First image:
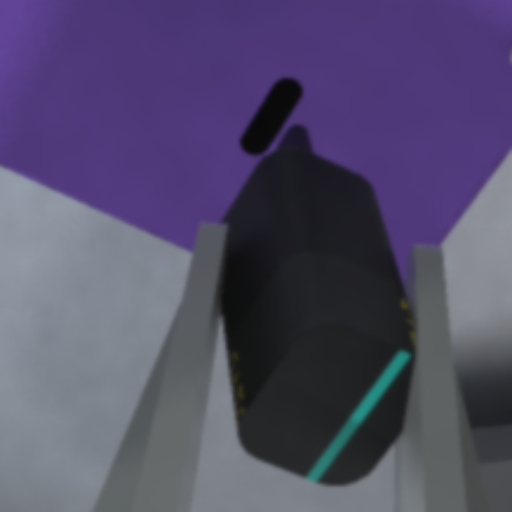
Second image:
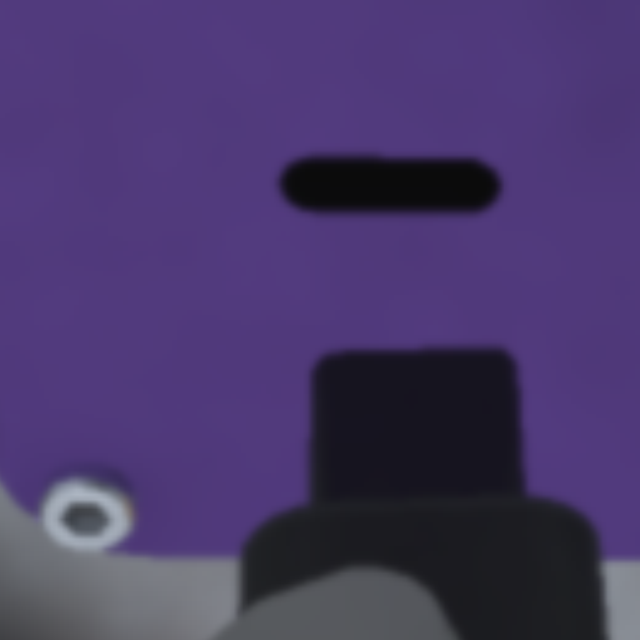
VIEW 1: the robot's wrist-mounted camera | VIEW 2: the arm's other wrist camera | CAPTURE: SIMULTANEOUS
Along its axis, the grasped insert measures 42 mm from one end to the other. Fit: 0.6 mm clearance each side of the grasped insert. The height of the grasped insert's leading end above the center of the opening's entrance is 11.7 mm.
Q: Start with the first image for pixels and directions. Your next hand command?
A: Tilt the grasped insert's tail end 6° left, pivoting on its tip. Shift the grasped insert 1.0 mm left and 1.5 mm away from the camera. Then push it straight in.

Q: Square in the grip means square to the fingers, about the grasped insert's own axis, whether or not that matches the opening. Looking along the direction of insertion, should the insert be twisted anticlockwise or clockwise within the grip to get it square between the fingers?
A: anticlockwise

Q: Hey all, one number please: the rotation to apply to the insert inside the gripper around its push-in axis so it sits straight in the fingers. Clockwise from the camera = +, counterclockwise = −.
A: -25°
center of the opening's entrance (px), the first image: (271, 117)
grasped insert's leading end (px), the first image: (279, 159)
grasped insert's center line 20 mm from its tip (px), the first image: (302, 263)
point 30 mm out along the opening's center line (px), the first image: (269, 272)
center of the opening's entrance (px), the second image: (390, 185)
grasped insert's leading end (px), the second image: (414, 365)
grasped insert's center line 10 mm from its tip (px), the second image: (419, 551)
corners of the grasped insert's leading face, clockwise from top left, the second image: (316, 351), (512, 345), (511, 378), (316, 384)
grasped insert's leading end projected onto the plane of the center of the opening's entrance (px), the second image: (428, 187)
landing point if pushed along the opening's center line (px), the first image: (279, 104)

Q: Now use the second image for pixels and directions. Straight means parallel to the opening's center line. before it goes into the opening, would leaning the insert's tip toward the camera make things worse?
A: yes
